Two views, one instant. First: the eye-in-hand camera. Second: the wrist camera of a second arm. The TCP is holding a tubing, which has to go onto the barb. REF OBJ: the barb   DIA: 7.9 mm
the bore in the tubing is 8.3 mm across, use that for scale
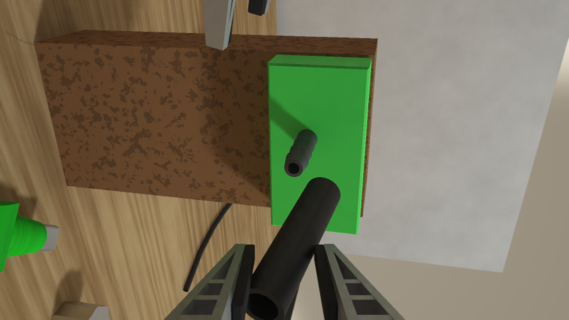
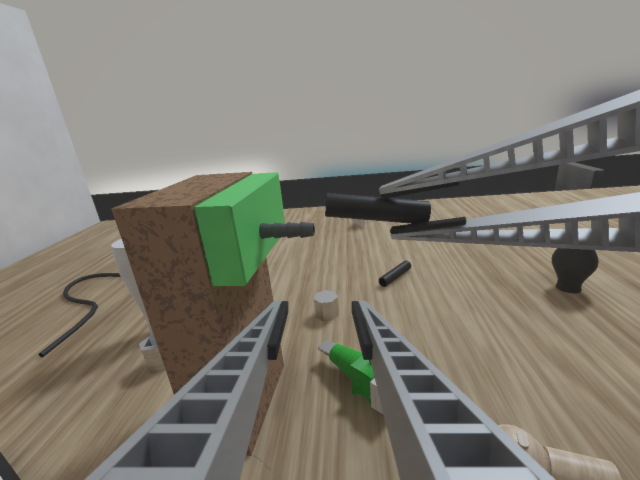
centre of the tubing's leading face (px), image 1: (323, 191)
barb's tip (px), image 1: (293, 168)
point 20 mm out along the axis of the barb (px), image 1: (279, 198)
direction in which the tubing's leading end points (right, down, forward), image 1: [0.36, -0.49, 0.79]
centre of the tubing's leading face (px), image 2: (325, 204)
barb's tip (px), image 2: (313, 229)
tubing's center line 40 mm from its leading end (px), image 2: (410, 211)
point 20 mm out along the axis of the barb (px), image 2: (355, 228)
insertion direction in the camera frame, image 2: [-0.98, 0.02, 0.18]
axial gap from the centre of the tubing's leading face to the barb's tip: 6.2 mm
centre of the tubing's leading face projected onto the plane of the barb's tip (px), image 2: (313, 205)
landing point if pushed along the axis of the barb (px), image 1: (326, 182)

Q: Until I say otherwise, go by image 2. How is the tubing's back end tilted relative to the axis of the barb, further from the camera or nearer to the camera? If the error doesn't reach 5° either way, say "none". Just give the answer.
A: further

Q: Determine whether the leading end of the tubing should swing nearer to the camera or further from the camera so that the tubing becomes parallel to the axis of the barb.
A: further

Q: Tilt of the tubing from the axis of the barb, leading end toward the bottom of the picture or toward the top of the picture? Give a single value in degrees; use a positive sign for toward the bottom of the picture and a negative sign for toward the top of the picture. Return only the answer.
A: -7

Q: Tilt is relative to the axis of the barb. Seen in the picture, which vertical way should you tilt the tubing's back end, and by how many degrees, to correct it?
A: Up, 7°
